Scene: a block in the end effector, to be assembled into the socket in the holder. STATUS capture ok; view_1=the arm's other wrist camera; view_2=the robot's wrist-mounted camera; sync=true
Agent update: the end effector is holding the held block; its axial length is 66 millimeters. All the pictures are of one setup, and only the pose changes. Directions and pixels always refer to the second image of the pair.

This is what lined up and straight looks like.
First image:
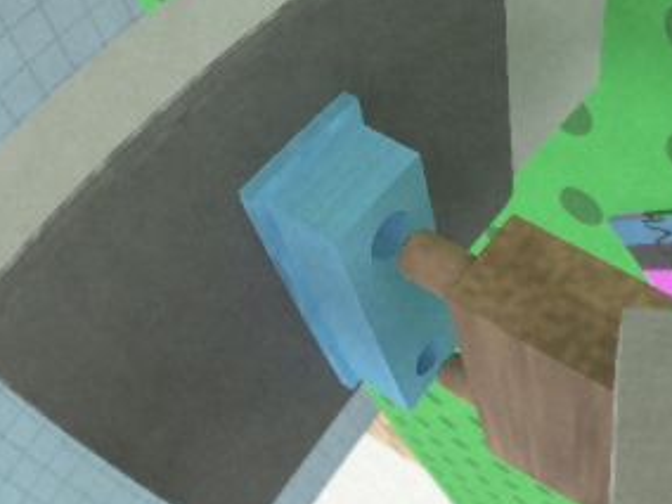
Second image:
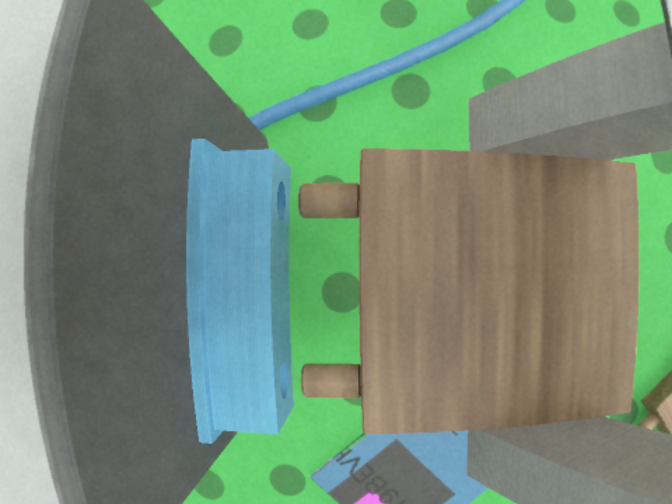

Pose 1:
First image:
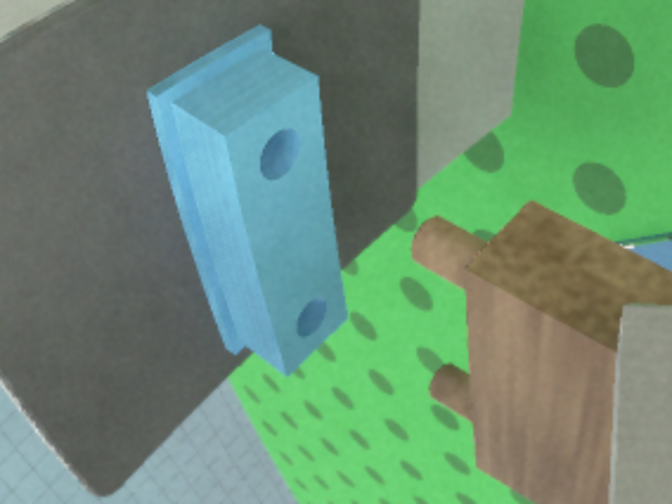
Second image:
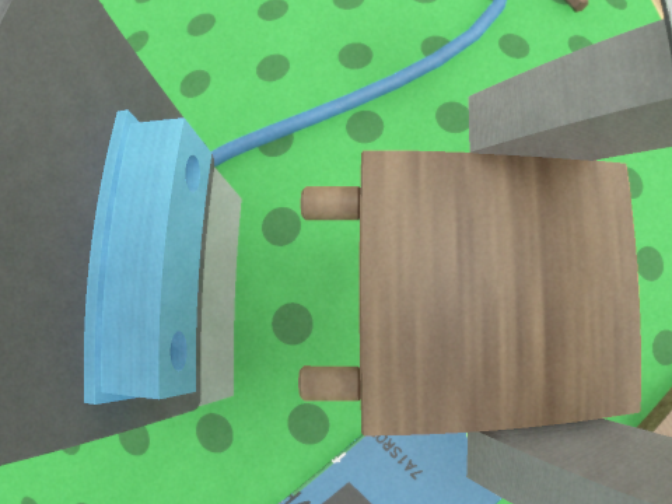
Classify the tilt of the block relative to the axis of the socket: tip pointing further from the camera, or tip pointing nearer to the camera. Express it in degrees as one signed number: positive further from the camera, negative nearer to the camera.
0
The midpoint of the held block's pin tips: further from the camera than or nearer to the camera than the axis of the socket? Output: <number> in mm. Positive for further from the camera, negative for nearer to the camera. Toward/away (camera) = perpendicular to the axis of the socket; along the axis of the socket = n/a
4.2
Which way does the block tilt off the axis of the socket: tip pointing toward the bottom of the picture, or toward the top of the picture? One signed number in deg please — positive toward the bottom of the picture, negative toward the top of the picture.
0
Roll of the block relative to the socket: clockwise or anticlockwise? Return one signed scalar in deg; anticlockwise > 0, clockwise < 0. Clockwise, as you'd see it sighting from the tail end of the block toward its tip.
3
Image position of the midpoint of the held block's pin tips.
(300, 292)
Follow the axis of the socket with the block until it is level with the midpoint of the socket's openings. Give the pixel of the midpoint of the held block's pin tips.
(191, 290)
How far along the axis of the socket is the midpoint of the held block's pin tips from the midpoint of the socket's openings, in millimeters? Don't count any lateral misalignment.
22.2 mm
